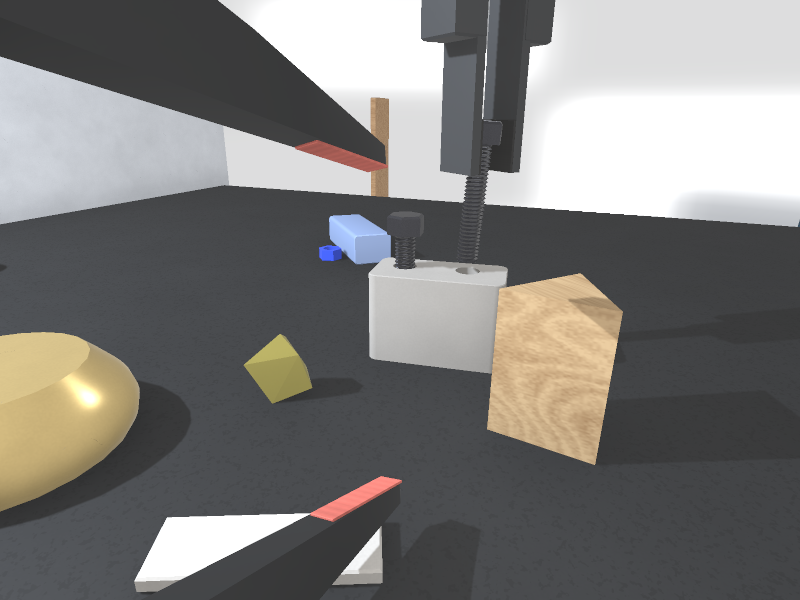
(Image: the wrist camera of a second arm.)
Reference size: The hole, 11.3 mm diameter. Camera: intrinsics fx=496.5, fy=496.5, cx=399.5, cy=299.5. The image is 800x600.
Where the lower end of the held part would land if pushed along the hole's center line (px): (466, 270)
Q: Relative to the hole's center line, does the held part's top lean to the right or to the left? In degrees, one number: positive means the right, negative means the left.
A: 3
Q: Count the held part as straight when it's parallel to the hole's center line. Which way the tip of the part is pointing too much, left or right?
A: It points too much to the left.
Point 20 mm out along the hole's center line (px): (470, 228)
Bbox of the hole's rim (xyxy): [455, 267, 479, 274]
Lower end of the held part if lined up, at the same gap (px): (468, 261)
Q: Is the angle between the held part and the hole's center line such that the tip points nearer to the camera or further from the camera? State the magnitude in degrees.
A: Further, 1°
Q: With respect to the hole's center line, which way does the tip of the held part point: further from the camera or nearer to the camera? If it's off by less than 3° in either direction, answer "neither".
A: neither
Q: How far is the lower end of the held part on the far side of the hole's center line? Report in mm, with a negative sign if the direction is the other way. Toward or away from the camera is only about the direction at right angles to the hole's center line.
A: 1
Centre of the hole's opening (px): (467, 270)
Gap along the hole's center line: 5 mm
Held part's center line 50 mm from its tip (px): (480, 148)
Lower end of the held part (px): (466, 260)
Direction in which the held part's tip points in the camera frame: [-0.07, 0.93, 0.37]
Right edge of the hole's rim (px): (479, 271)
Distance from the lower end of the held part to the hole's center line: 1 mm
